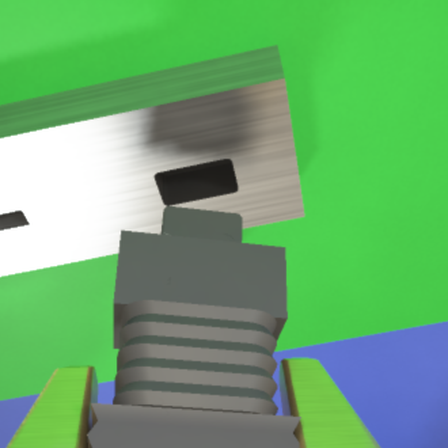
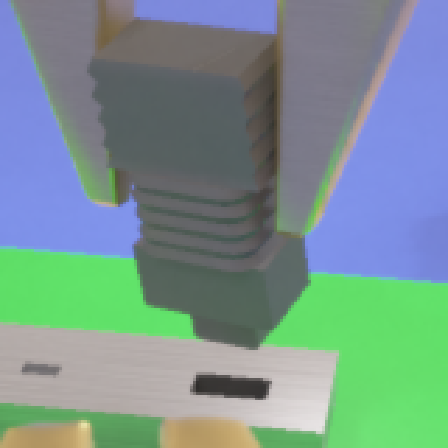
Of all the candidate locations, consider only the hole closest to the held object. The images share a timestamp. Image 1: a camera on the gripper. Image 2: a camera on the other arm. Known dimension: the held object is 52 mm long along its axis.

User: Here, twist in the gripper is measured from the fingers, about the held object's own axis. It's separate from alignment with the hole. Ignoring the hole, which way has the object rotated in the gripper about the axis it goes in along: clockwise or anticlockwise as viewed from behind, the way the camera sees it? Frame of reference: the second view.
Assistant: clockwise

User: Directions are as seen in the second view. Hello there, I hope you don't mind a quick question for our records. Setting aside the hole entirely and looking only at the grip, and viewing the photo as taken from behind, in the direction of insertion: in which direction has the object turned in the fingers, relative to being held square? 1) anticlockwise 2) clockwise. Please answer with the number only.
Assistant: 2

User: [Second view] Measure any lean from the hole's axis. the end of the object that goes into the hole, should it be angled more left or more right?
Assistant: left

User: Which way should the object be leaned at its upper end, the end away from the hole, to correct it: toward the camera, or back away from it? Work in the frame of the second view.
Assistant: Back away from it

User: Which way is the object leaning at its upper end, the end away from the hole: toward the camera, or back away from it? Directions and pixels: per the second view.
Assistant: Toward the camera

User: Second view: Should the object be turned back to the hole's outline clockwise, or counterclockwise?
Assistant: counterclockwise

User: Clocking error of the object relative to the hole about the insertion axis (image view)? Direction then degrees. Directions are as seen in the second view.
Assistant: CW 19 deg

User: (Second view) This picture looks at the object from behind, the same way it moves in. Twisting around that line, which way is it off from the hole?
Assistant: Clockwise.
